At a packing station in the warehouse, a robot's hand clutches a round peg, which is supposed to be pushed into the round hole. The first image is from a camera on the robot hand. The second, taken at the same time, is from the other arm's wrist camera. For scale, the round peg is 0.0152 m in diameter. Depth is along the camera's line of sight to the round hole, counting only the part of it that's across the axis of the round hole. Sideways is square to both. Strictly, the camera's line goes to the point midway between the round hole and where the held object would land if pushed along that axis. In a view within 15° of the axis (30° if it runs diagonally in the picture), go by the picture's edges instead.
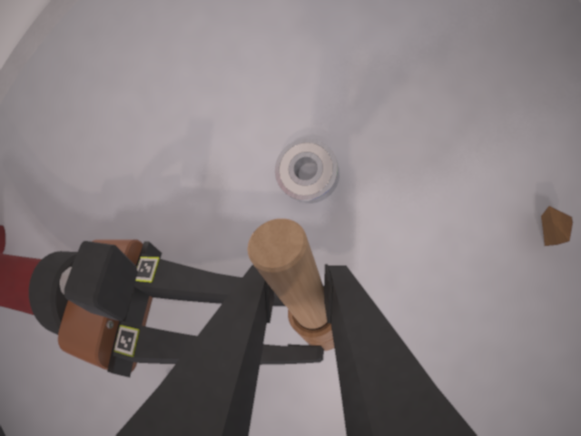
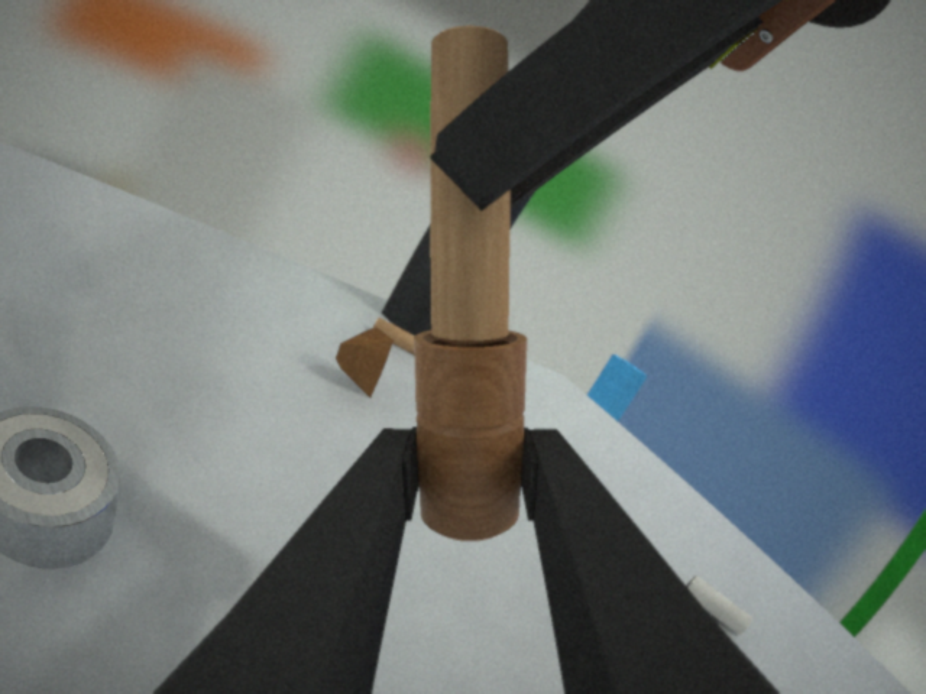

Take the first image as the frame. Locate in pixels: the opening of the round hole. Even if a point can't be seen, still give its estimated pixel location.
[313, 311]
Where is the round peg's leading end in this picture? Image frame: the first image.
[313, 311]
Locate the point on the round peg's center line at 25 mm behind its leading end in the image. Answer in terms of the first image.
[302, 292]
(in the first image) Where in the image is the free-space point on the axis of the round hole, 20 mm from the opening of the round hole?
[305, 297]
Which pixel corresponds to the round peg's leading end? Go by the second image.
[470, 336]
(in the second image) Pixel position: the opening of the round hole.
[470, 337]
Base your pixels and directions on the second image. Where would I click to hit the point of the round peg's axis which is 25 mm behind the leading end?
[470, 209]
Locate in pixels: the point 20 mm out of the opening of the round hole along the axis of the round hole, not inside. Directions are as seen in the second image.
[470, 235]
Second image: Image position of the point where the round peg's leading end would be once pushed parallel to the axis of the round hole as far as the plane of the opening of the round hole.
[470, 337]
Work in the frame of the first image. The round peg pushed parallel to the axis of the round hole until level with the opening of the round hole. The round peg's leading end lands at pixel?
[313, 311]
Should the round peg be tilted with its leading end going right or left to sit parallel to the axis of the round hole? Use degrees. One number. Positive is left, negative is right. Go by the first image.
0.0
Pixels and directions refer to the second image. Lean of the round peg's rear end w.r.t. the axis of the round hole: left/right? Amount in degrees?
0.0°
